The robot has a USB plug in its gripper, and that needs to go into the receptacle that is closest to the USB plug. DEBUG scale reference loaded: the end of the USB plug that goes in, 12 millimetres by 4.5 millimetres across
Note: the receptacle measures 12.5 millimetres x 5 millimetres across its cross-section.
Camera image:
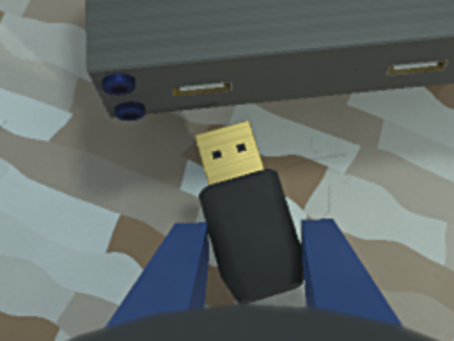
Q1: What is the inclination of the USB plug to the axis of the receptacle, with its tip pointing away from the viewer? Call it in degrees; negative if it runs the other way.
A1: 3

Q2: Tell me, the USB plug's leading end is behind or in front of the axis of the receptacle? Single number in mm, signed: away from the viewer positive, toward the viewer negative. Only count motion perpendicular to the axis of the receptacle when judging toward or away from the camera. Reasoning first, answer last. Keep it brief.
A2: Tip at (222, 131), receptacle at (201, 89)
Gap along the axis ≈ 9.5 mm
Pushed straight in, it lands at (218, 90)
Its miss has a component of 2.6 px away from the viewer
Scale that way ≈ 1.8 px/mm
Offset = 2.6 / 1.8 = 1.4 mm
So: 1.4

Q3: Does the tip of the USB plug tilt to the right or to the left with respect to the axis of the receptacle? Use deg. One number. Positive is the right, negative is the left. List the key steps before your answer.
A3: Tip at (222, 131)
30 mm back along its center line: (262, 264)
If it were straight, that would be at (235, 271)
The difference has a component of 27.2 px to the right
At about 5.0 px/mm, that's 27.2 / 5.0 = 5.4 mm
Its back end leans asin(5.4 / 30) = 10° that way, so its tip points to the left
So: -10

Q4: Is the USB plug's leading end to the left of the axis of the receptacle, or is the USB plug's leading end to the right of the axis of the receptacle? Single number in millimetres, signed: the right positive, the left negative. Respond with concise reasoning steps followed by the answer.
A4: Tip at (222, 131), receptacle at (201, 89)
Gap along the axis ≈ 9.5 mm
Pushed straight in, it lands at (218, 90)
Its miss has a component of 16.7 px to the right
Scale that way ≈ 4.6 px/mm
Offset = 16.7 / 4.6 = 3.6 mm
So: 3.6

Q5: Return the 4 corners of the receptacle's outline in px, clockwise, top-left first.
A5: (172, 87), (230, 81), (231, 90), (174, 96)

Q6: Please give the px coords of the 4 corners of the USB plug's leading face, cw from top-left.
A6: (194, 134), (249, 119), (249, 127), (196, 142)

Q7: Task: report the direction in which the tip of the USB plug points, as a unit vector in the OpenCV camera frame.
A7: [-0.29, -0.86, 0.41]

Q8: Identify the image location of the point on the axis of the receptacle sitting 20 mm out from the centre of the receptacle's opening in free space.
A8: (209, 177)
